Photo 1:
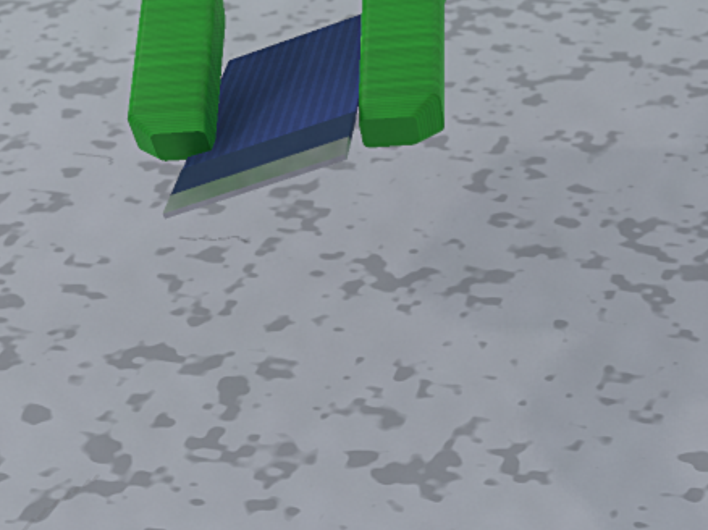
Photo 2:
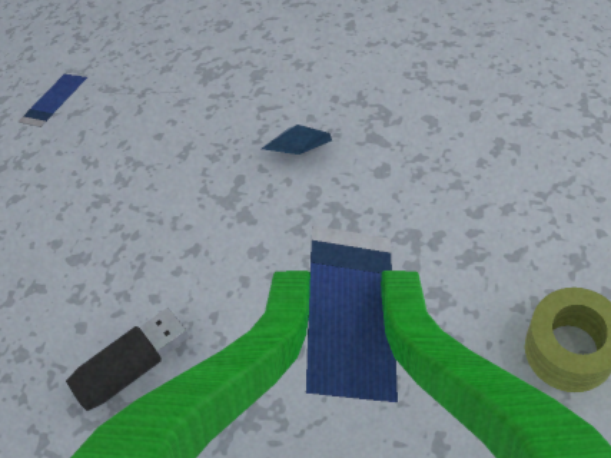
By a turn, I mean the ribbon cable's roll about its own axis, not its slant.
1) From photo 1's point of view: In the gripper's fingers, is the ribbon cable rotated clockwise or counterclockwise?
Counterclockwise
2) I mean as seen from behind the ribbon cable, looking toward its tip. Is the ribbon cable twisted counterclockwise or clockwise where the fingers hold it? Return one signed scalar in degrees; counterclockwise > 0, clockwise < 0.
-15
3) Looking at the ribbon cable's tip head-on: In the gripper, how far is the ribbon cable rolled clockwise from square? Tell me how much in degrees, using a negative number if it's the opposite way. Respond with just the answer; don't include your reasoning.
-15
